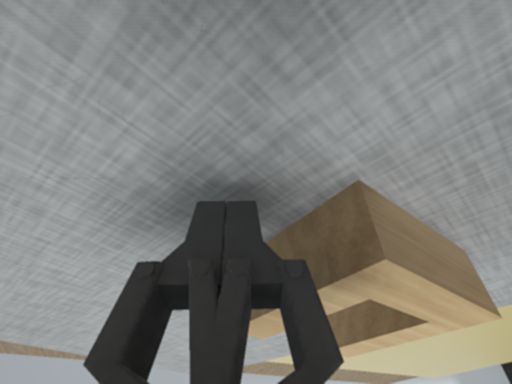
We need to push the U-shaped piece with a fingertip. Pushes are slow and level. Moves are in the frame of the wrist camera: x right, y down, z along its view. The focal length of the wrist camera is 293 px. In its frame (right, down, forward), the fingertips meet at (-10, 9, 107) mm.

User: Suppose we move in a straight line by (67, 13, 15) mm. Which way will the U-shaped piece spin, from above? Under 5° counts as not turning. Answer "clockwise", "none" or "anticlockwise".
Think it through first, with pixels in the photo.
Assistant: The push goes from (228, 217) to (393, 245).
In the photo, it goes mostly right.
The center of mass is at (362, 284). Projected to the push's height, it's at (360, 276).
The push's line passes above the center of mass.
Pushing right, above the center of mass, turns it clockwise.
Answer: clockwise

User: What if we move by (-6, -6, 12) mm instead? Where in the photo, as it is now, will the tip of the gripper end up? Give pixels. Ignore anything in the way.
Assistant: (216, 200)

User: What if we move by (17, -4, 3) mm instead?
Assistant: (274, 205)
